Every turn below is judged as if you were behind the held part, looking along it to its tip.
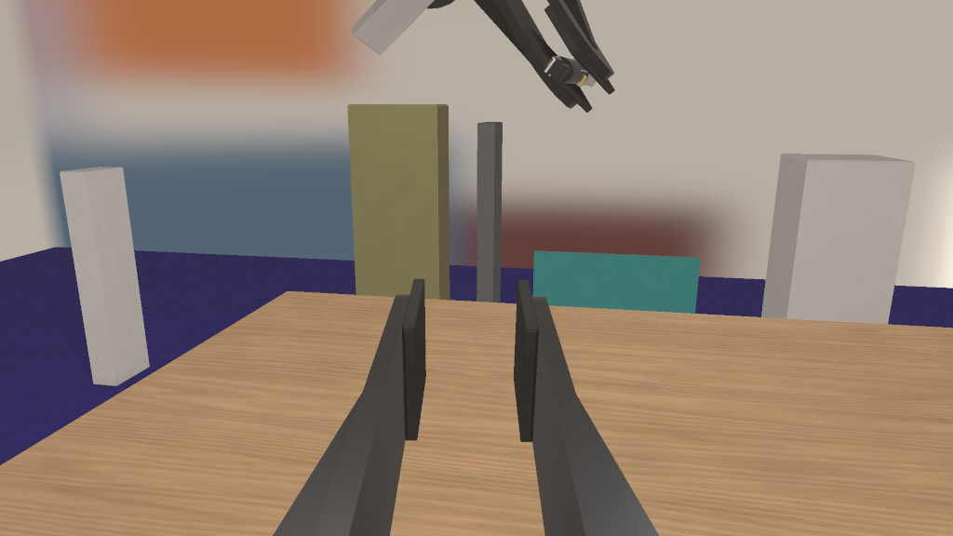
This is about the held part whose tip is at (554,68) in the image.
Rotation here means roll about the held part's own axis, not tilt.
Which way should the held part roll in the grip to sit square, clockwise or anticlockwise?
anticlockwise
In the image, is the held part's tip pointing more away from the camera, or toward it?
toward
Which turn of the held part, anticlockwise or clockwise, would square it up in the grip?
anticlockwise
